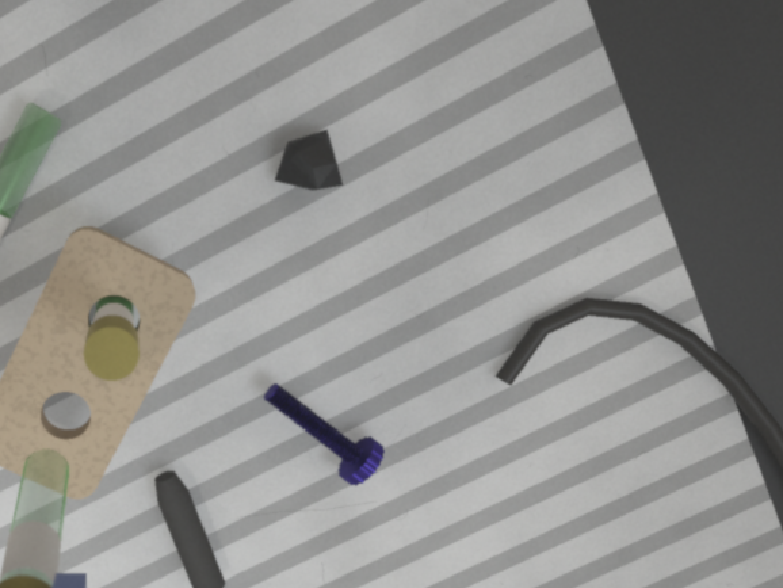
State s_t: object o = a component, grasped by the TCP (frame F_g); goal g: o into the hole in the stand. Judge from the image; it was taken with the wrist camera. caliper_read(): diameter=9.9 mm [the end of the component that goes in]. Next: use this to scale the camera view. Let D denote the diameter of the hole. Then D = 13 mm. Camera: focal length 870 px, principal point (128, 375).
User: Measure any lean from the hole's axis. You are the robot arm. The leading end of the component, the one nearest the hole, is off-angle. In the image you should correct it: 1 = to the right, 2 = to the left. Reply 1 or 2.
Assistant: 1
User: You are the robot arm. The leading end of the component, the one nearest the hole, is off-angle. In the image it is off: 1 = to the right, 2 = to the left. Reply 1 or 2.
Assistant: 2
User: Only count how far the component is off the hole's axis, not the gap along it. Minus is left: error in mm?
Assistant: -1.6 mm
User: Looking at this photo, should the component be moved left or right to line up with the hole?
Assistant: It should be moved right.
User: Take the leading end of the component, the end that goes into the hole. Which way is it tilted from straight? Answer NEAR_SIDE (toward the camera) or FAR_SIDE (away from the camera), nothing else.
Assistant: NEAR_SIDE
